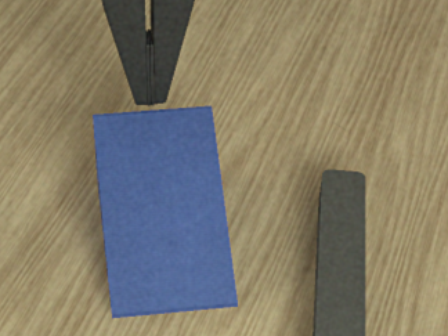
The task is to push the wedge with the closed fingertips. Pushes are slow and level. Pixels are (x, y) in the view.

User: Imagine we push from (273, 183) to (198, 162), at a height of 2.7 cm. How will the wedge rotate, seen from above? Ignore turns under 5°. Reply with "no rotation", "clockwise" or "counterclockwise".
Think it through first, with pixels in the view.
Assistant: In the view, it goes mostly left.
The center of mass is at (160, 200). Projected to the push's height, it's at (160, 183).
The push's line passes above the center of mass.
Pushing left, above the center of mass, turns it counterclockwise.
Answer: counterclockwise
